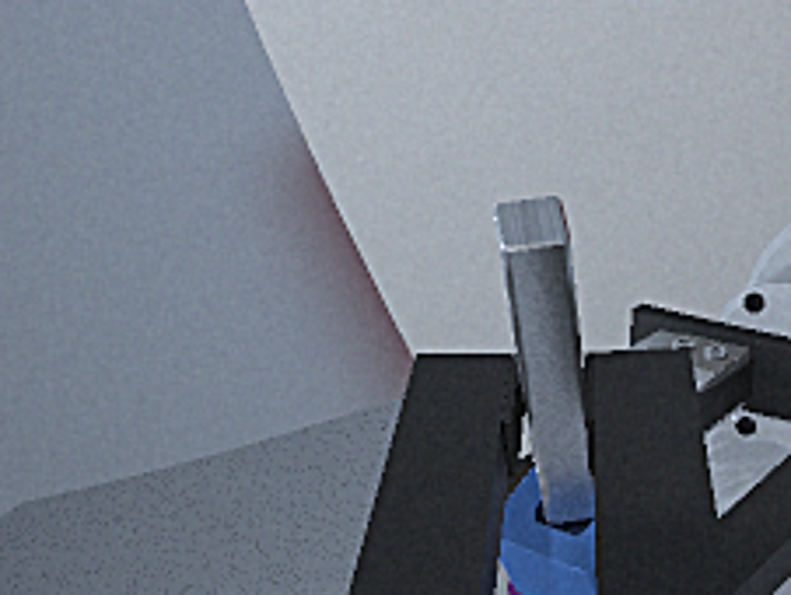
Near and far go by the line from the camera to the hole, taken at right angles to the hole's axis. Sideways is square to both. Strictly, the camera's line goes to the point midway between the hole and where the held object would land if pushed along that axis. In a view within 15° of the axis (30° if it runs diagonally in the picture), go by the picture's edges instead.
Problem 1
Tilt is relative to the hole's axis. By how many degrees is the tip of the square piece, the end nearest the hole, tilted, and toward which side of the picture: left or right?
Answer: 7° to the left
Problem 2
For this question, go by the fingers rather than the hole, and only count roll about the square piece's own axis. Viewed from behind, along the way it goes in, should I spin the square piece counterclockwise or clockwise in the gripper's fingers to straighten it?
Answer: clockwise
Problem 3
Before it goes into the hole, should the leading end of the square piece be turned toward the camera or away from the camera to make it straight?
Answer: toward
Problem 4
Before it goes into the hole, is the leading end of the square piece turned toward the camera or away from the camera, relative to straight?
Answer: away
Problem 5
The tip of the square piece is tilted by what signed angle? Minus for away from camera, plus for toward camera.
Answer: -9°
